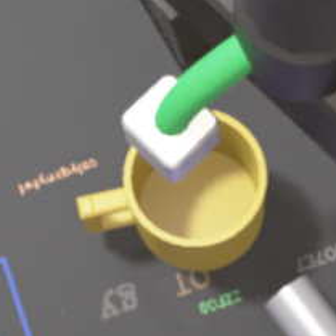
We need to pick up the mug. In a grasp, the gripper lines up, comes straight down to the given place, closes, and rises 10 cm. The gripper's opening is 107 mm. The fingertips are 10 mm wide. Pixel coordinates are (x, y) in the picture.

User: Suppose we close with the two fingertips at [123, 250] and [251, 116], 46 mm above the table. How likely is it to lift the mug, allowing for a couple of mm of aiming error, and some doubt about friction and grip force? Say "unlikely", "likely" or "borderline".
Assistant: likely
